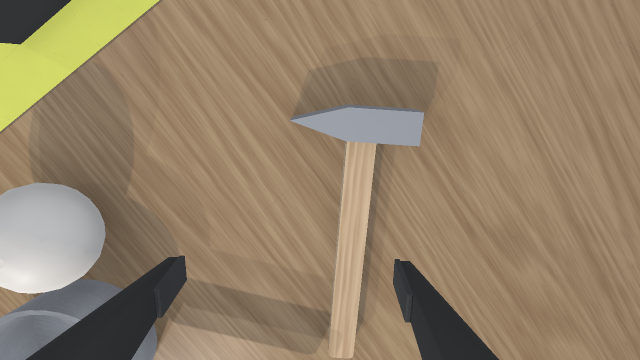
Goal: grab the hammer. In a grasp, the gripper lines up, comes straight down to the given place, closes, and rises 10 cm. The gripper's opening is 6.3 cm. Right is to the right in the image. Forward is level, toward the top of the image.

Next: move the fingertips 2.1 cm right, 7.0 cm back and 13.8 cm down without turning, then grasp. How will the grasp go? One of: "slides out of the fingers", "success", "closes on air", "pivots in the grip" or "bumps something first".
pivots in the grip

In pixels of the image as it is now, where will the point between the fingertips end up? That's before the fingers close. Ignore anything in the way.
[340, 260]
